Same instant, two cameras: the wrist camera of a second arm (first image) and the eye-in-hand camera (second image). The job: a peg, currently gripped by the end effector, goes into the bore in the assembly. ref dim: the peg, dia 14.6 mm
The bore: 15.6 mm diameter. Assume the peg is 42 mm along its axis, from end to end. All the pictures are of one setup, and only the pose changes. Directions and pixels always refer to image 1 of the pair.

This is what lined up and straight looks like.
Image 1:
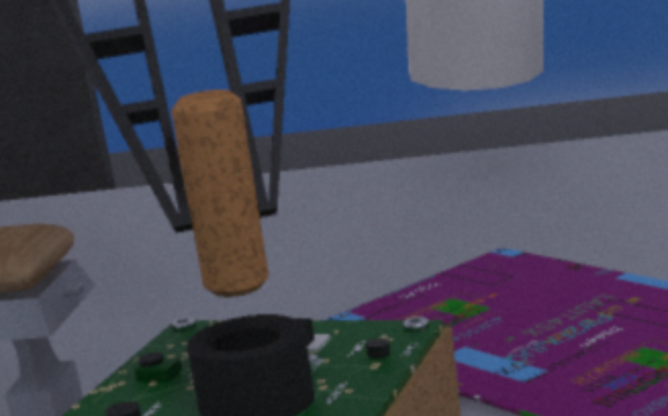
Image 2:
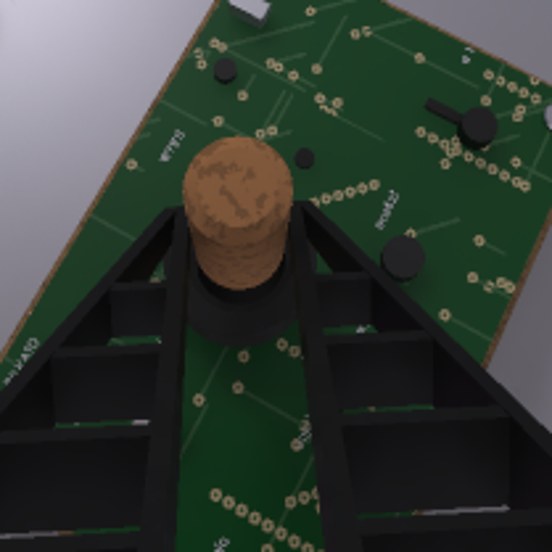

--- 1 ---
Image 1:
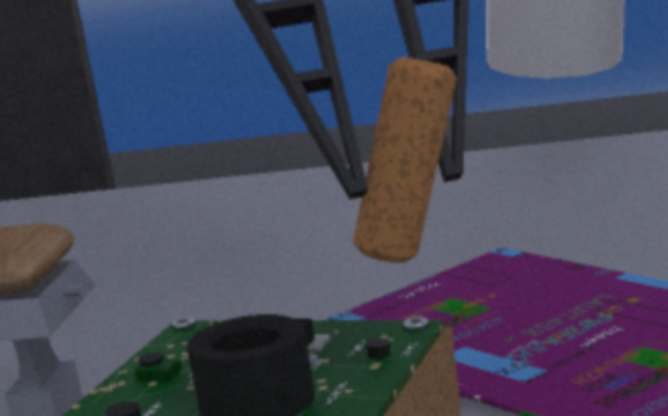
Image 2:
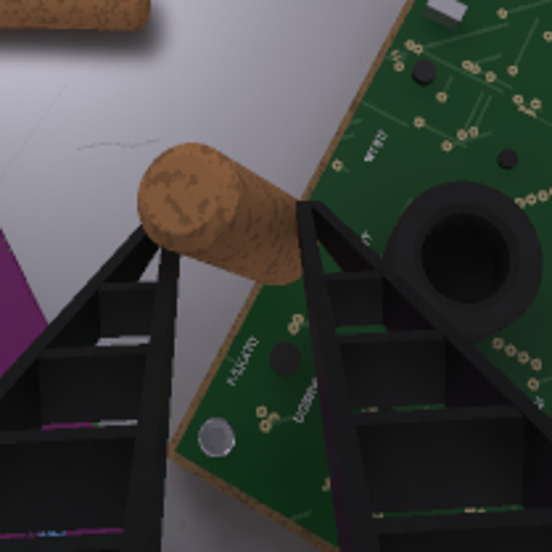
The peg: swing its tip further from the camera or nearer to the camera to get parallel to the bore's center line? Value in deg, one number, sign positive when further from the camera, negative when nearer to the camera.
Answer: 4
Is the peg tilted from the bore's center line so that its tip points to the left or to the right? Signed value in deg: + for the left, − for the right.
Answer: 19
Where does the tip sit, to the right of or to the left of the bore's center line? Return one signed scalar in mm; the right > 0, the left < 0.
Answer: 32.7
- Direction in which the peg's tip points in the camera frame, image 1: [-0.19, 0.93, 0.31]
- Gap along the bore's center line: 12.6 mm

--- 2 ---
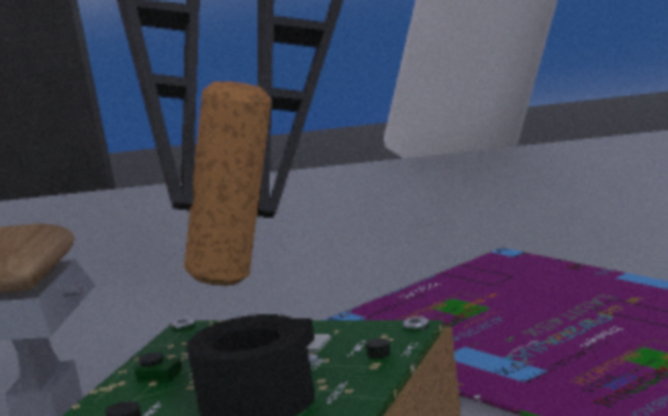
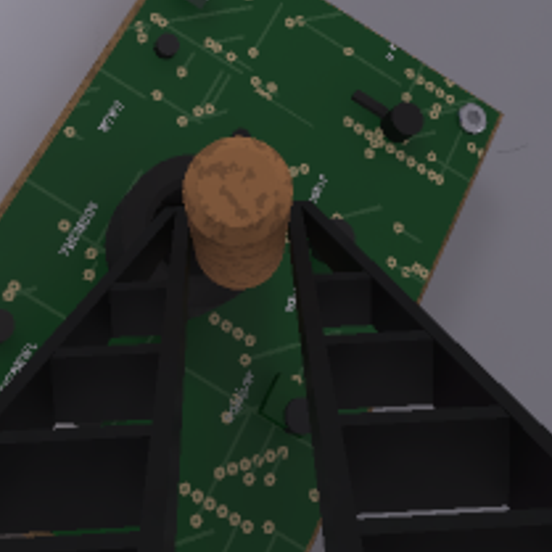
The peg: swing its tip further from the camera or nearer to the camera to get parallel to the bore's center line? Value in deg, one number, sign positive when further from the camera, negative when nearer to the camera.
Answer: 1
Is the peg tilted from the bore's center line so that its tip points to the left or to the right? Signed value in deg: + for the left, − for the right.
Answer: 16
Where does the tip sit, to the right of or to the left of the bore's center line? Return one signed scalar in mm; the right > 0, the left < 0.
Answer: -4.3
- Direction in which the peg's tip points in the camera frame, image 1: [-0.14, 0.93, 0.34]
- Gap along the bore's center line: 12.5 mm
